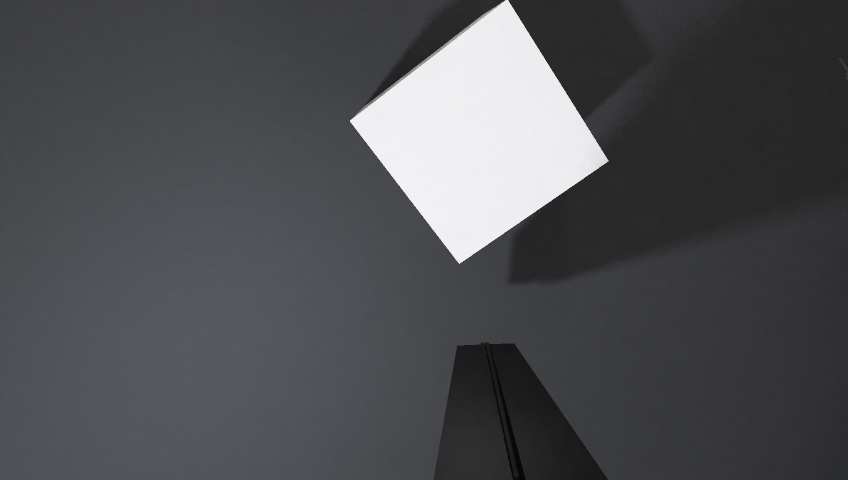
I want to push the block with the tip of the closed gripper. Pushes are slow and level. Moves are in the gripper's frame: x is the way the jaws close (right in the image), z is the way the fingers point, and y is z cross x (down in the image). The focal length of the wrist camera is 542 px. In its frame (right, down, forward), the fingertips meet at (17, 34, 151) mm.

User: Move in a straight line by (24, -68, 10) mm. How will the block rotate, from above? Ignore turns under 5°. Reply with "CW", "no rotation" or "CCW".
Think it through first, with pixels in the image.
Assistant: The push goes from (484, 361) to (584, 106).
In the image, it goes mostly up.
The center of mass is at (472, 131). Projected to the push's height, it's at (478, 138).
The push's line passes right of the center of mass.
Pushing up, right of the center of mass, turns it counterclockwise.
Answer: CCW
